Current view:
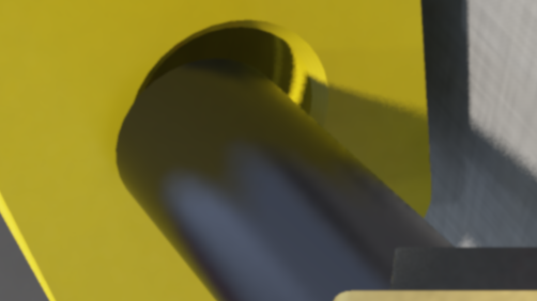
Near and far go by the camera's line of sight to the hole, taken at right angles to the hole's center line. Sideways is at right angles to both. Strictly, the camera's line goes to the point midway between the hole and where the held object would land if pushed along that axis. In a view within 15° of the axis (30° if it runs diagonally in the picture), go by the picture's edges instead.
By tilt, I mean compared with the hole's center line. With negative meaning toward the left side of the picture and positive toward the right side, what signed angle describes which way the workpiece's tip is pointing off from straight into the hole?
-2°
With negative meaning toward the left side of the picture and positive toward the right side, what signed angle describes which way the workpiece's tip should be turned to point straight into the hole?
+2°
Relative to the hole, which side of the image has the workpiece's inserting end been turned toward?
Left
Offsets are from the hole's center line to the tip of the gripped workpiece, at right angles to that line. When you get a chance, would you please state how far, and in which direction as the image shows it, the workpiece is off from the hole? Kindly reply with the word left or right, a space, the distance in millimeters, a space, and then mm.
left 6 mm
